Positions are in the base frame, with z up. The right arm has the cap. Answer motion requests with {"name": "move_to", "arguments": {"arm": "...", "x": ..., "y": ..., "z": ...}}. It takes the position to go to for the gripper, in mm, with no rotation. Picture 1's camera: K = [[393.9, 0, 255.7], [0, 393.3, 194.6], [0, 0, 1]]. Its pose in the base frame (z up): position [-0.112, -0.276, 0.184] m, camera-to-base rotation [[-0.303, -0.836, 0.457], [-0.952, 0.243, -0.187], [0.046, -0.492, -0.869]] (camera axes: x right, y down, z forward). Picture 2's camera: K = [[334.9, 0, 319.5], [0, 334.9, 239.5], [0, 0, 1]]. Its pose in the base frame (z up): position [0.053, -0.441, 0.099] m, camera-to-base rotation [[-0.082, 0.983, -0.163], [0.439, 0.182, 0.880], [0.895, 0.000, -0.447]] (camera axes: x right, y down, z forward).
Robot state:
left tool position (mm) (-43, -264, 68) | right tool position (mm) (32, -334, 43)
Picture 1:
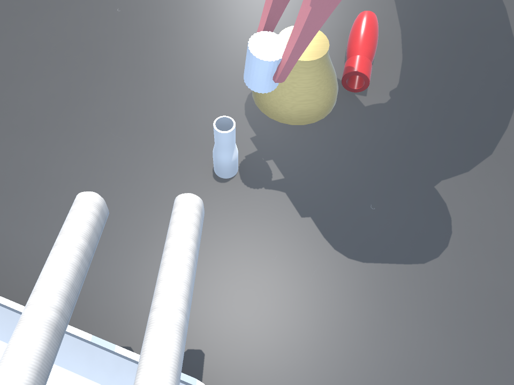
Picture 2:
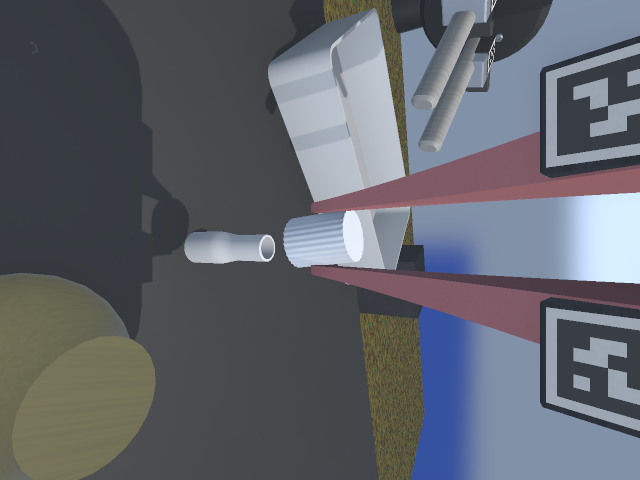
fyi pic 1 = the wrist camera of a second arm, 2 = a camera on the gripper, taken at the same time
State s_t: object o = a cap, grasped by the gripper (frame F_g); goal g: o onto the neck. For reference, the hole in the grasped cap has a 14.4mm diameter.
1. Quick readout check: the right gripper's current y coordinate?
-334
